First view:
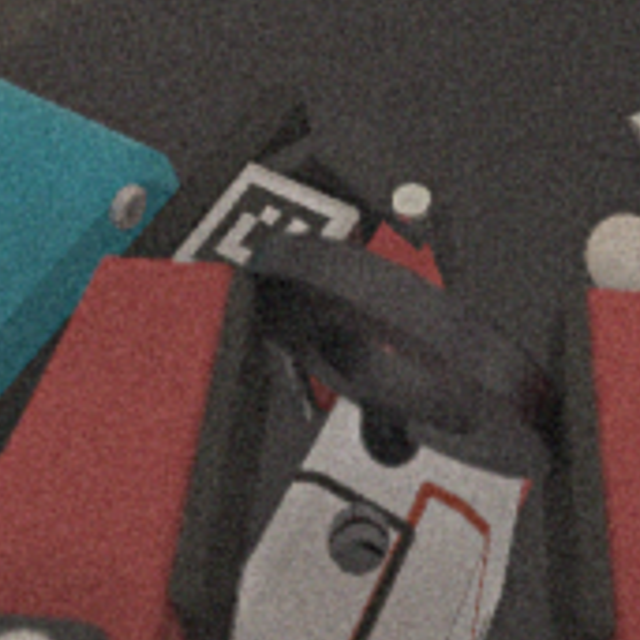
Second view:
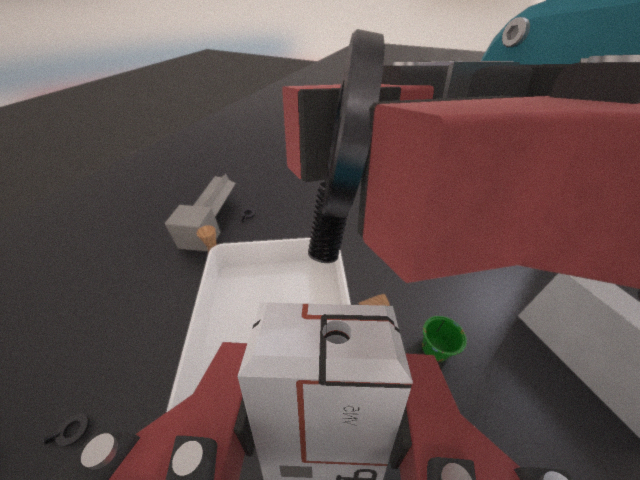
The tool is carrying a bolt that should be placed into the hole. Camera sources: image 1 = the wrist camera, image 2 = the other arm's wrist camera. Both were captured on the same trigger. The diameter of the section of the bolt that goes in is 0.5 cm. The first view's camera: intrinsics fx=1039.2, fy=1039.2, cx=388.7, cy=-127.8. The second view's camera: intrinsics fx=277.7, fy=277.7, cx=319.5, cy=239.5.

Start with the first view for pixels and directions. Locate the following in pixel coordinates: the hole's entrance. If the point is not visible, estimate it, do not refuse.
(358, 539)
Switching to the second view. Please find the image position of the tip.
(322, 255)
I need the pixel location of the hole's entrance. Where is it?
(337, 331)
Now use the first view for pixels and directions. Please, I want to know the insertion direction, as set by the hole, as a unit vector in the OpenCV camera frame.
[0.00, 0.79, 0.62]
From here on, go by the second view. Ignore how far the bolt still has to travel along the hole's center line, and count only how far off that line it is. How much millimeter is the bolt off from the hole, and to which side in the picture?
3 mm to the left
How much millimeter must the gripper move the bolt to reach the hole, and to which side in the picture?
3 mm to the right
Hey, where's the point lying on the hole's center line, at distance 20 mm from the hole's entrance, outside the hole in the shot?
(342, 235)
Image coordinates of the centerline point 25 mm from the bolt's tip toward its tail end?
(358, 70)
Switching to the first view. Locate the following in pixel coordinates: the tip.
(392, 431)
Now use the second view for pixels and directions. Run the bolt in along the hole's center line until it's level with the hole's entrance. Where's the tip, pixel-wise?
(322, 324)
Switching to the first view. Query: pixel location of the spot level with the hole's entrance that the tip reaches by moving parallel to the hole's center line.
(391, 516)
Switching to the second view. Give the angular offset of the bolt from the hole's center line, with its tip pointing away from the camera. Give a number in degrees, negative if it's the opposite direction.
-6
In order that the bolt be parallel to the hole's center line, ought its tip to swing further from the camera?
Yes
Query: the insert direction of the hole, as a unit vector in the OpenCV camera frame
[0.00, 0.85, 0.52]
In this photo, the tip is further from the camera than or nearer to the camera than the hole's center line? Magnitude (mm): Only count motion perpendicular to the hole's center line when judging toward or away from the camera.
Further, 2 mm
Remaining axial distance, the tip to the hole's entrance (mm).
15 mm
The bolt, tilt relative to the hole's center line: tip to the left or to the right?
Left
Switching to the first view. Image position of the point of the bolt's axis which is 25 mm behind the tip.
(400, 316)
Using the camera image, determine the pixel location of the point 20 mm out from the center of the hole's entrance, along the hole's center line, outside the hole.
(354, 427)
